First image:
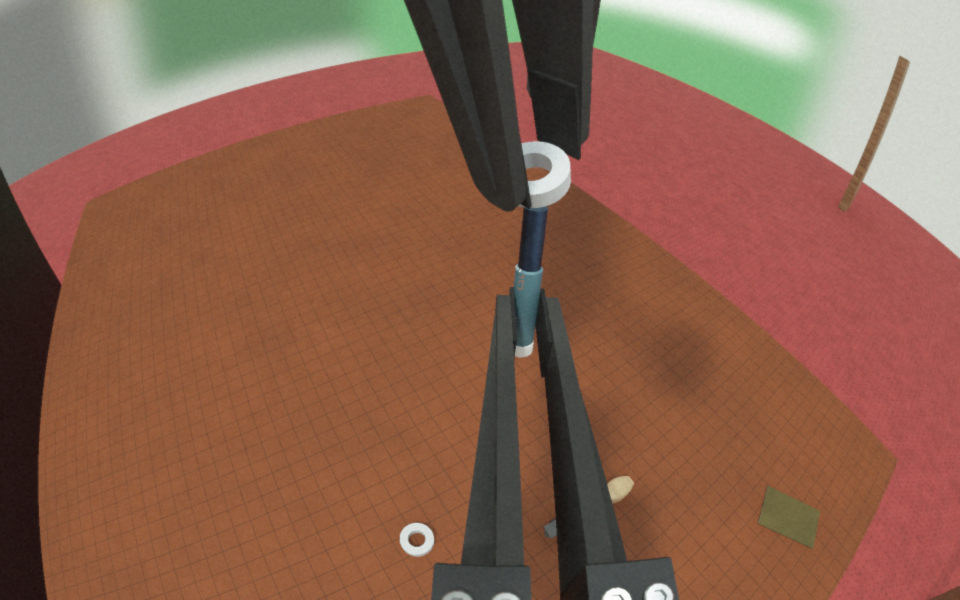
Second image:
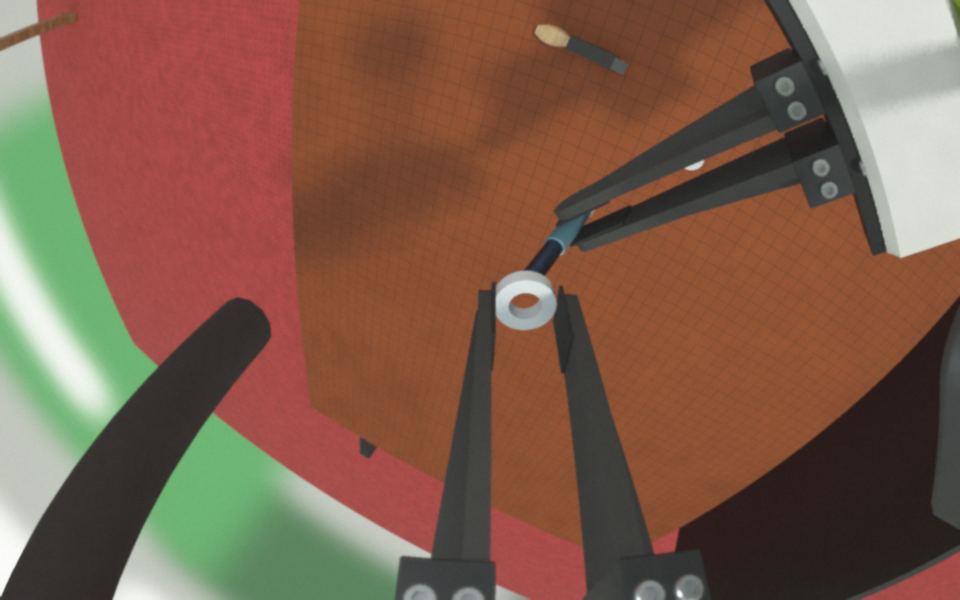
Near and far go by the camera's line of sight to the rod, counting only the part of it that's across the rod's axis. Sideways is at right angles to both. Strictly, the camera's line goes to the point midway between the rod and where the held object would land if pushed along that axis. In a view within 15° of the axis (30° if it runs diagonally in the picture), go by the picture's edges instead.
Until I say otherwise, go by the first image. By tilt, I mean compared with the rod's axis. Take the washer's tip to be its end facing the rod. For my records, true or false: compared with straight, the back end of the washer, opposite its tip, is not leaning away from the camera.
True
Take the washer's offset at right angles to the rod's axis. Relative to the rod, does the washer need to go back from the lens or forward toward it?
Back from the lens, 1.9 mm.
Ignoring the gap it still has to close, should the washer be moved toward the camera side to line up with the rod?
No
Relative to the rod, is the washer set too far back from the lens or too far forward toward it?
Too far forward toward the lens, 1.9 mm.
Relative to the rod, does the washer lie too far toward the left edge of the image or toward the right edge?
It lies too far toward the left edge.
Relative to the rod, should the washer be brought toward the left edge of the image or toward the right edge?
It should be brought toward the right edge.
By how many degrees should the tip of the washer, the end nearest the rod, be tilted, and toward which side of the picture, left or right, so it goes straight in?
9.2° to the left
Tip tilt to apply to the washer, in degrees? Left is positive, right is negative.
+9.2°
